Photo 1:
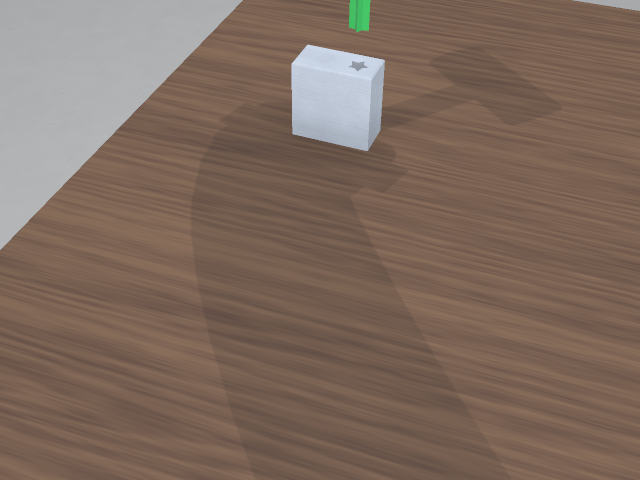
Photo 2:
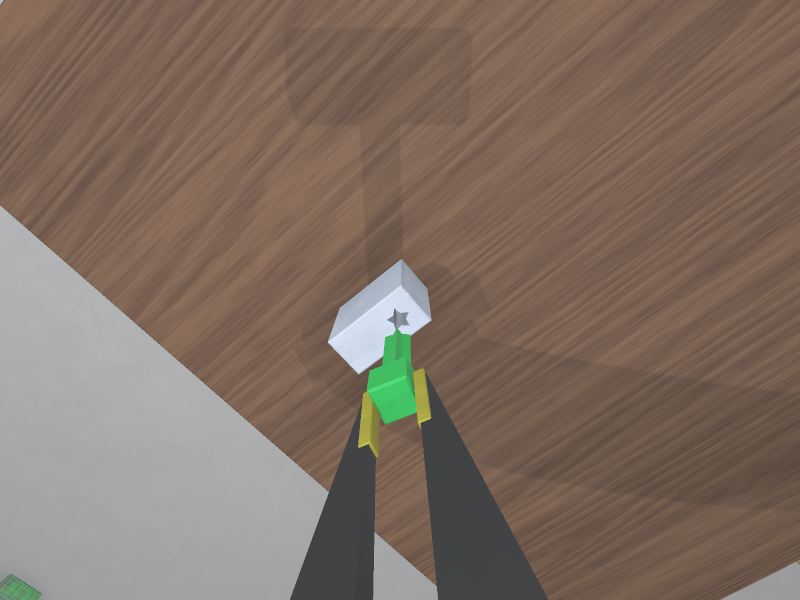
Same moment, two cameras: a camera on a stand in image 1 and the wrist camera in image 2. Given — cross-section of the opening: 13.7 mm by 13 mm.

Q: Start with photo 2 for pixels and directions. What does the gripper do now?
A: Turn the gripped star-shaped peg 15° anticlockwise, as seen from its rear end. Then push it straight in.
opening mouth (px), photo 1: (358, 65)
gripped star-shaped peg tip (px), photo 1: (359, 28)
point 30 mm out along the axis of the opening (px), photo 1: (359, 22)
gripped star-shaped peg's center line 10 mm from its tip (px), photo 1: (360, 13)
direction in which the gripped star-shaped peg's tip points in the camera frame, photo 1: [-0.01, 0.76, 0.65]
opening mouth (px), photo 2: (399, 319)
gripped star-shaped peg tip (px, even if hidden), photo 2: (398, 339)
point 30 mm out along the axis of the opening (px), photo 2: (398, 342)
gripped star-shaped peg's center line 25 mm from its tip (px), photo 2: (397, 362)
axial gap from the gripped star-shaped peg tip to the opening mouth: 26.4 mm
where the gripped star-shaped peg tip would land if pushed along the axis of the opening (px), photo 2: (398, 319)
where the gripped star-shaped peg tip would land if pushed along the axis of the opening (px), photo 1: (358, 65)
